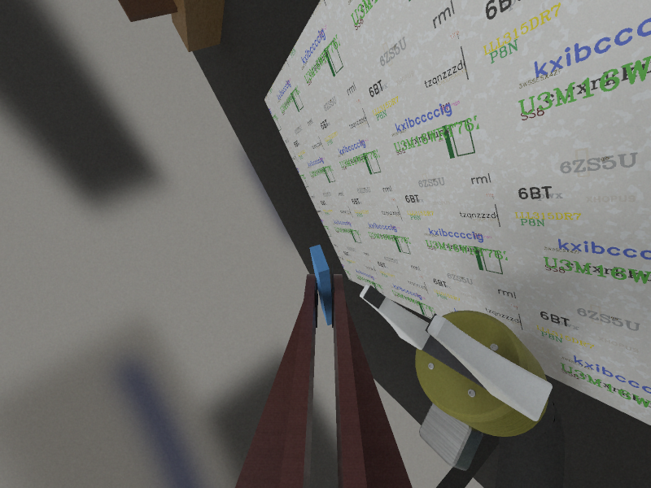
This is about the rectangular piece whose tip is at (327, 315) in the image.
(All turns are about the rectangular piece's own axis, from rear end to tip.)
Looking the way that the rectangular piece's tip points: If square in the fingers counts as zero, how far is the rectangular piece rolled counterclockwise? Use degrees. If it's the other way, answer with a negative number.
18.2
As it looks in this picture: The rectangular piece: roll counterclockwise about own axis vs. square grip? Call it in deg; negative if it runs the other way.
18.2
